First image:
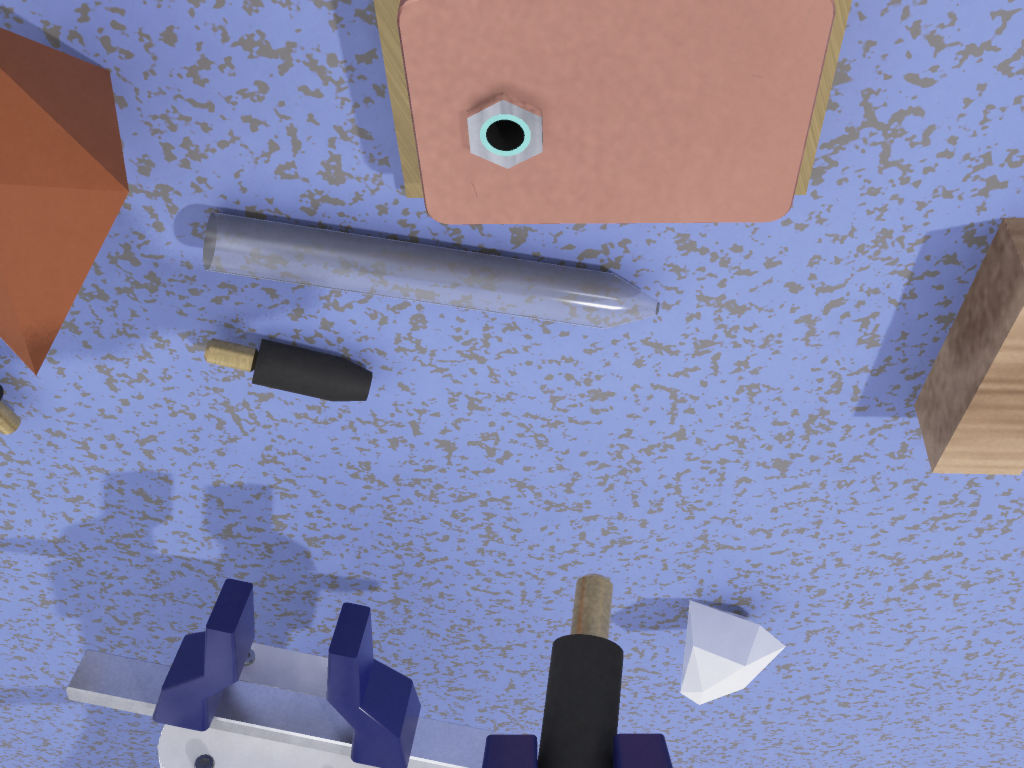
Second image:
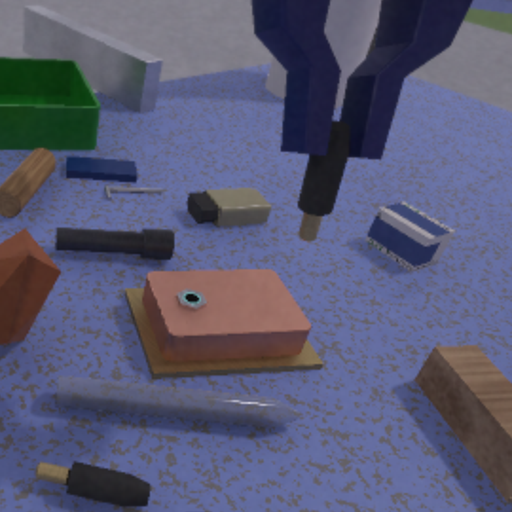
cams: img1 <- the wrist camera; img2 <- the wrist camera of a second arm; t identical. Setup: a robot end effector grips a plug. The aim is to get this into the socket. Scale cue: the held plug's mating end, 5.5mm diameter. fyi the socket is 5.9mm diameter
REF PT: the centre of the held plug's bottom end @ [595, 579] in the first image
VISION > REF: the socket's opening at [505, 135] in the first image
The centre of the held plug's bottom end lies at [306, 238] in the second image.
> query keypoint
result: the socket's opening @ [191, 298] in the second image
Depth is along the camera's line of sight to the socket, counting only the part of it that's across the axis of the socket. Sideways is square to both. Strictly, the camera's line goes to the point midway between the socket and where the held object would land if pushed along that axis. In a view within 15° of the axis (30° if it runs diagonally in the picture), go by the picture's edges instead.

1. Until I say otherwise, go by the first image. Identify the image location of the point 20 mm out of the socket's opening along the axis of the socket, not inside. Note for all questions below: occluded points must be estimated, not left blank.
[498, 225]
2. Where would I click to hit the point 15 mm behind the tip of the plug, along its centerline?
[585, 676]
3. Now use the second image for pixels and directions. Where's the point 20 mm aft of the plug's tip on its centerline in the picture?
[322, 179]
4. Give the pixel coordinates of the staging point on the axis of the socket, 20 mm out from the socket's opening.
[202, 257]
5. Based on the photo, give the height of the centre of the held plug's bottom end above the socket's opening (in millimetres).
54
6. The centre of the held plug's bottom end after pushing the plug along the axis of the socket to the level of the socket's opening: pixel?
[259, 364]
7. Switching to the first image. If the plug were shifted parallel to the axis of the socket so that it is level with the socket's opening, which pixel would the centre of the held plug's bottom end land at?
[592, 310]
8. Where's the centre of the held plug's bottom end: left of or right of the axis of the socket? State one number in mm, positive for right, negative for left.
15
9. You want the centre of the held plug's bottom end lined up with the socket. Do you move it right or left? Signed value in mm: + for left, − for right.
15
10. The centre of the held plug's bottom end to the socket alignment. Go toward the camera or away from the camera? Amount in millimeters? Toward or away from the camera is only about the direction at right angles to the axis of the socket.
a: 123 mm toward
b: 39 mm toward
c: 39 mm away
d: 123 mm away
b
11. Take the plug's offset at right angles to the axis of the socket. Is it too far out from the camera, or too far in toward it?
Too far out from the camera, 39 mm.
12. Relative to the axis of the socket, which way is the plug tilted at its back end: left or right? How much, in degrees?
6° left
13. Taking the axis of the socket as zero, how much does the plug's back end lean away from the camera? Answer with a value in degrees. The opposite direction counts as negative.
1
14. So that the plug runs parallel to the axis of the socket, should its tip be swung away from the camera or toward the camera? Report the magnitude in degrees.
1° away
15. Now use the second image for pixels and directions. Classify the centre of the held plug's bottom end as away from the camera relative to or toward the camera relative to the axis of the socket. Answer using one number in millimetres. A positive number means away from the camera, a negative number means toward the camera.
-27
